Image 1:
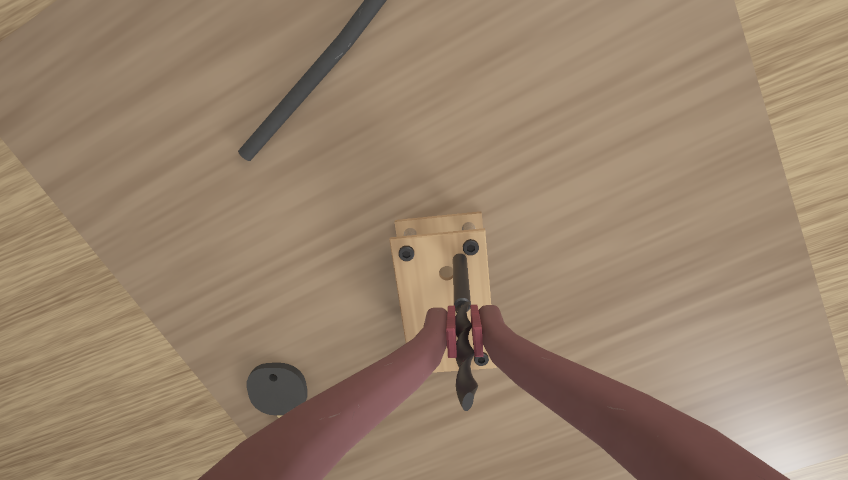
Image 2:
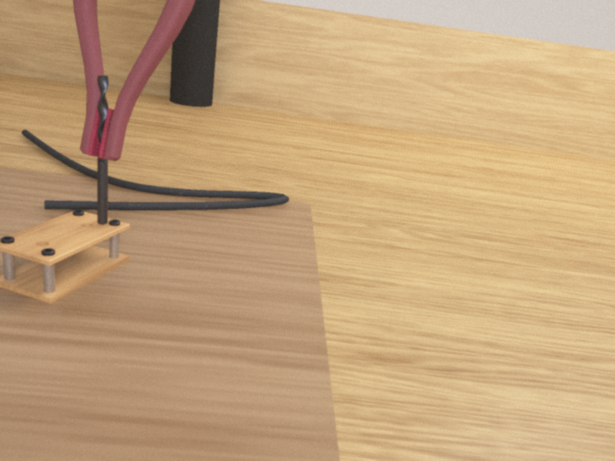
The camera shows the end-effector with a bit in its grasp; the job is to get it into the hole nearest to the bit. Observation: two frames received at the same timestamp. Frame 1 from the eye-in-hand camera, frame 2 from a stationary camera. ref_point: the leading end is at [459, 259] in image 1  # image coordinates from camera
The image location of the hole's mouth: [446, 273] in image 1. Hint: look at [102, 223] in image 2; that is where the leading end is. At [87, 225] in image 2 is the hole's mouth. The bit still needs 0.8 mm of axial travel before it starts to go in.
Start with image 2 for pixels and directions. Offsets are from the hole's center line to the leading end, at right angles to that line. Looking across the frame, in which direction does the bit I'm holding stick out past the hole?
To the right.
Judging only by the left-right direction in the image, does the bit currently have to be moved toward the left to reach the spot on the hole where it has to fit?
Yes
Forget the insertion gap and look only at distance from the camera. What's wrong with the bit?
Too far from the camera.
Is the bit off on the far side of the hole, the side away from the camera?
Yes
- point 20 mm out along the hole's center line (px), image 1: [446, 300]
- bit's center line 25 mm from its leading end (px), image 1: [461, 292]
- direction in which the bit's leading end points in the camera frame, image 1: [0.05, -0.36, 0.93]
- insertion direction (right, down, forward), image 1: [0.05, -0.36, 0.93]
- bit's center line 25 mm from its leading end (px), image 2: [102, 176]
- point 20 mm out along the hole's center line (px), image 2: [86, 187]
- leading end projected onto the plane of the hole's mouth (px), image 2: [102, 224]
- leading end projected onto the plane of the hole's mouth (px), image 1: [459, 258]
